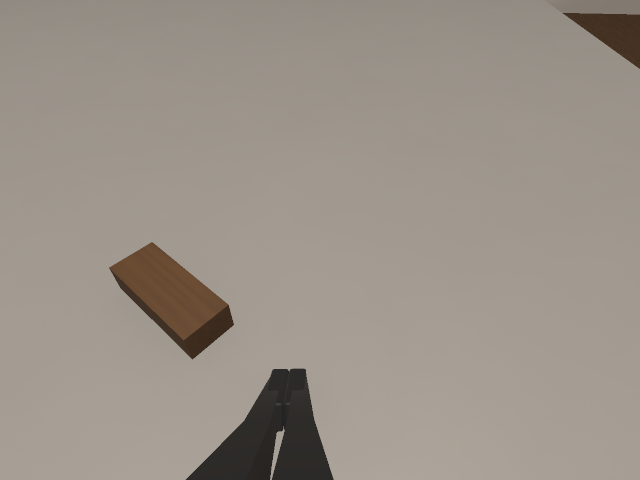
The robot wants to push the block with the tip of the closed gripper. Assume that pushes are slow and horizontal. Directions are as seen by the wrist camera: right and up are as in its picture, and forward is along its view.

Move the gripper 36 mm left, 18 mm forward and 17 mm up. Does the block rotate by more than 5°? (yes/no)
no

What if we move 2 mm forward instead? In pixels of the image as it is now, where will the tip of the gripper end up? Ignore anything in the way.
(289, 378)

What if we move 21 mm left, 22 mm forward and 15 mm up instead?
(245, 326)

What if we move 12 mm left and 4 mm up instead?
(258, 369)

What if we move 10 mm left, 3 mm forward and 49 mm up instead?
(263, 249)
